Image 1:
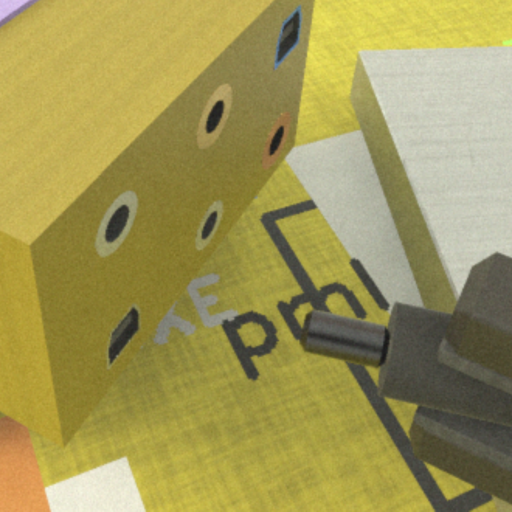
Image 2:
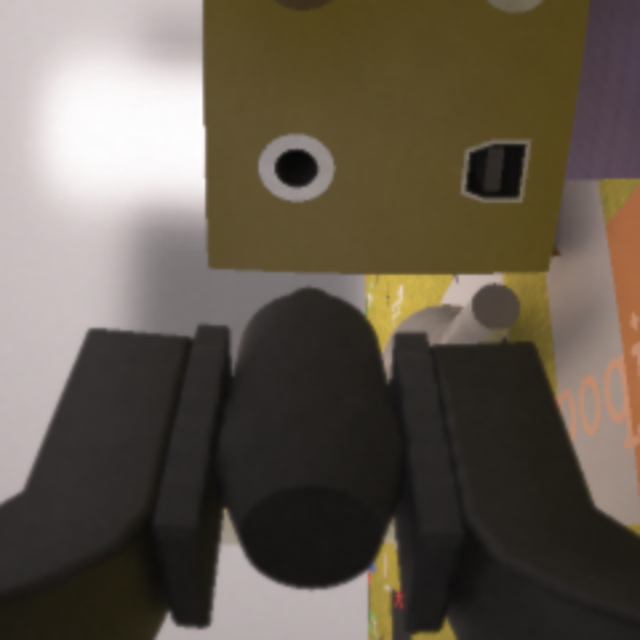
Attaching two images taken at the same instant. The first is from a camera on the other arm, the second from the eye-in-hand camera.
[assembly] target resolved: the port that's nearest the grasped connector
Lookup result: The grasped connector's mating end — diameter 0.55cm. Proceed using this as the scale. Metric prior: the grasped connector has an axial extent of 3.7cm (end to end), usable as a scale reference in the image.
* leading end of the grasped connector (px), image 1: (302, 329)
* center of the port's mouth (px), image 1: (117, 223)
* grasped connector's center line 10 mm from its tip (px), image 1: (379, 346)
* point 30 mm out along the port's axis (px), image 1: (312, 316)
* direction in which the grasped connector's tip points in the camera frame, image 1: [-0.98, -0.20, 0.09]
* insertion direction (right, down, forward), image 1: [-0.88, -0.36, 0.29]
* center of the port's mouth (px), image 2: (296, 168)
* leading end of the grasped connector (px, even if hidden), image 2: (309, 310)
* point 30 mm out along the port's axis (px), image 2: (287, 306)
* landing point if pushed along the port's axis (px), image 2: (312, 175)
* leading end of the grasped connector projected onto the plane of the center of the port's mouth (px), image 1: (113, 238)
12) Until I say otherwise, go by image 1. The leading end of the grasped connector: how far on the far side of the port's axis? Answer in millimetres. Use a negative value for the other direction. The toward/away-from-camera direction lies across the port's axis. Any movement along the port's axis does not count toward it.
1
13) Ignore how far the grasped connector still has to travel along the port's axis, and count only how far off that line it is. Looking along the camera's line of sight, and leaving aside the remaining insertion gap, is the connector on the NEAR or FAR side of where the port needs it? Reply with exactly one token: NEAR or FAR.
FAR
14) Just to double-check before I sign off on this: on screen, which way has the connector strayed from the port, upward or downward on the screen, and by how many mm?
Downward, 2 mm
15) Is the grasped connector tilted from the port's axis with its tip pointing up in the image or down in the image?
down
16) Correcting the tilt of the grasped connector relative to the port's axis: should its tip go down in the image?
no
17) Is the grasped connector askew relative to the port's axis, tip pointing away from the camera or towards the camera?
towards
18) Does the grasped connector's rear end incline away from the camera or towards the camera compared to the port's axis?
away
